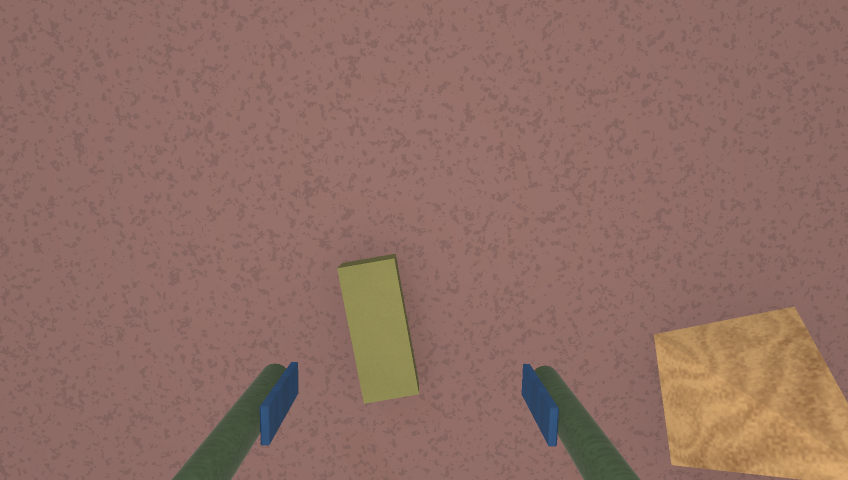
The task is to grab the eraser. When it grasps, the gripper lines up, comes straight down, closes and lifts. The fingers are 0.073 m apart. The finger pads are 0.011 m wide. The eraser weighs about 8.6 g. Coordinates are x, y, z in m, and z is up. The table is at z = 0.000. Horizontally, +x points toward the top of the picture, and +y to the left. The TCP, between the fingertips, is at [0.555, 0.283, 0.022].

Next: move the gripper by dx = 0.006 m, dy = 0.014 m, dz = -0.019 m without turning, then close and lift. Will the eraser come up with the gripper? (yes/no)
yes

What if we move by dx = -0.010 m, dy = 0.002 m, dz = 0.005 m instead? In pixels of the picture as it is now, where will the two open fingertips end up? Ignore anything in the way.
[287, 415] and [517, 416]
